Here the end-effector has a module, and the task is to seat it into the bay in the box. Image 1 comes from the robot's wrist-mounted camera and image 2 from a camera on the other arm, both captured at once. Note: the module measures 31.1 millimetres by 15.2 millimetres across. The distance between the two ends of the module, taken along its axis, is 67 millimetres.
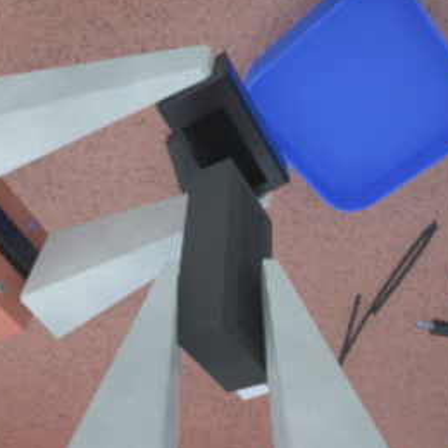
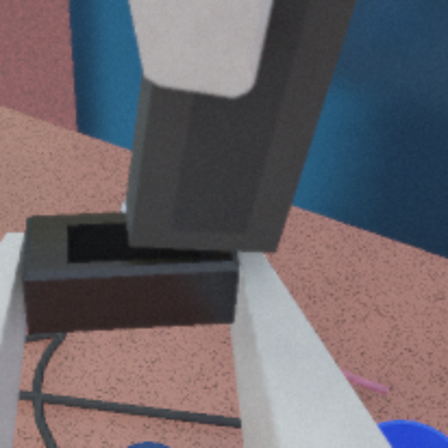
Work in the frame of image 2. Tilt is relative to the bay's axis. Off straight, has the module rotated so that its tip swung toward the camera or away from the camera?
Away from the camera

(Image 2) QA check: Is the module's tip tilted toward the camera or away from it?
The tip is tilted 7° away from the camera.

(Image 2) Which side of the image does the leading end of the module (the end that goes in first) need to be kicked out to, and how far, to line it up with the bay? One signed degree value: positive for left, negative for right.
-7°

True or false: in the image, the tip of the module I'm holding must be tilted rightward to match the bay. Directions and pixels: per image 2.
True

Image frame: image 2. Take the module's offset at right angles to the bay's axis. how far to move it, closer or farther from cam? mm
farther, 2.8 mm

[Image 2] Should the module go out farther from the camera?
Yes

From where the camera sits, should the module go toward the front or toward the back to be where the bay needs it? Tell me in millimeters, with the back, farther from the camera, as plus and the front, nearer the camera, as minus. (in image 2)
+2.8 mm

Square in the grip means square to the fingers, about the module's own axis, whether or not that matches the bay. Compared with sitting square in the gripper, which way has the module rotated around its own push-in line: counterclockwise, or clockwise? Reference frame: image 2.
It has rotated counterclockwise, by 28 degrees.

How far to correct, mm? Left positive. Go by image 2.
13.1 mm
